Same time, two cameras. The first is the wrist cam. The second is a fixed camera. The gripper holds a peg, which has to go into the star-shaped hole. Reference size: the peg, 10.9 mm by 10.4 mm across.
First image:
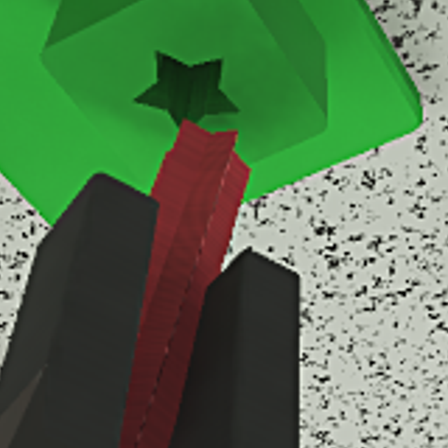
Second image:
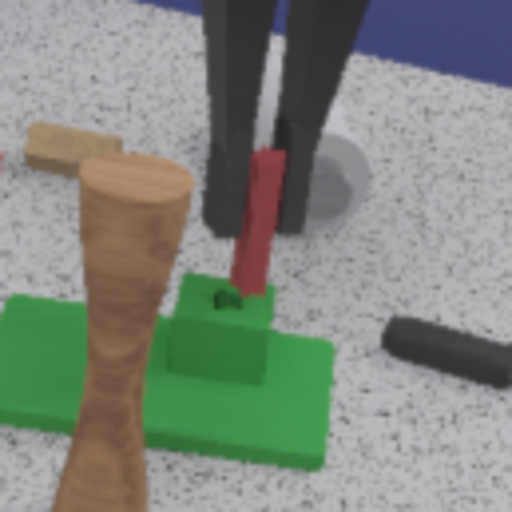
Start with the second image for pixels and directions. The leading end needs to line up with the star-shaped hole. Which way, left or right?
Left
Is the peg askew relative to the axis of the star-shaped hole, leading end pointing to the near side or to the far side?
Far side
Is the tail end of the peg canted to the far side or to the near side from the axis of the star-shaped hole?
Near side
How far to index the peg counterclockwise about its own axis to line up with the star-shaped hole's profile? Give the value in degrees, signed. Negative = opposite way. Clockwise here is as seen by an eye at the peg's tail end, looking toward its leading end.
-0.1
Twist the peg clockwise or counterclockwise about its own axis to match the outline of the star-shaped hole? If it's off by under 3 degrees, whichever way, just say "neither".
neither
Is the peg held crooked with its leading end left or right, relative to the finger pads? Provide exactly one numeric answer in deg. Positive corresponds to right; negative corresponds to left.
4.6
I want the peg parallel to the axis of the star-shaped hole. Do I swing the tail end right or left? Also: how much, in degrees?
Right, 0.1 degrees
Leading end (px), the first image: (209, 151)
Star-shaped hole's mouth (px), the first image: (187, 92)
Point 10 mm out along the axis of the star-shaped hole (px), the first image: (179, 141)
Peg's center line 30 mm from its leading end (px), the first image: (139, 349)
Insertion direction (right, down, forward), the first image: [0.00, -0.61, 0.79]
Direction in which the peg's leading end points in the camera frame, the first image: [0.17, -0.68, 0.72]
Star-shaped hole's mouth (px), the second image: (225, 300)
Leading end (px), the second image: (249, 287)
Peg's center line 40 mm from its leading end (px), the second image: (265, 171)
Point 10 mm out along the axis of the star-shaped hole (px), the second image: (230, 268)
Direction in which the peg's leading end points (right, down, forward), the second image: [-0.11, 0.81, 0.57]
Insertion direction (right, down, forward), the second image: [-0.12, 0.91, 0.40]
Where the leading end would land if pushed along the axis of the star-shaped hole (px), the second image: (246, 303)
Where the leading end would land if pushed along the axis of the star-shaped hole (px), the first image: (212, 125)
